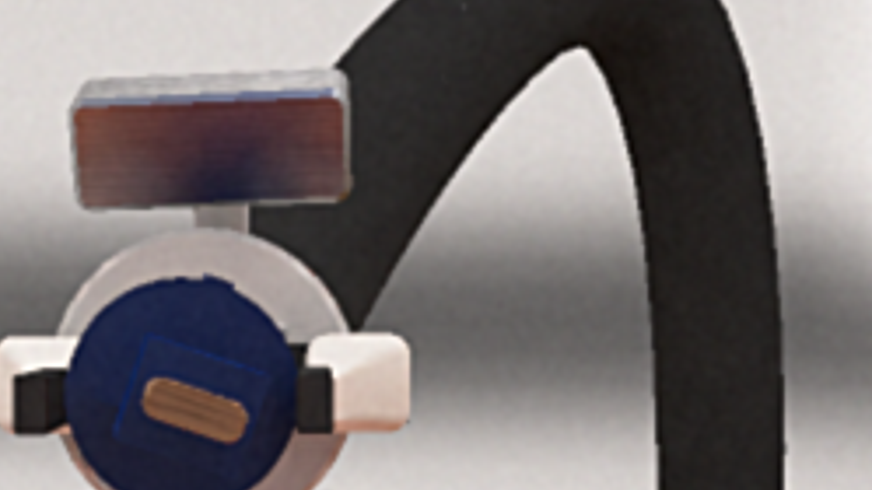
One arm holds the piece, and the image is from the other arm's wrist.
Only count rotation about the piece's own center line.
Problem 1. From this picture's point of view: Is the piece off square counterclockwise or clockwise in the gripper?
Clockwise
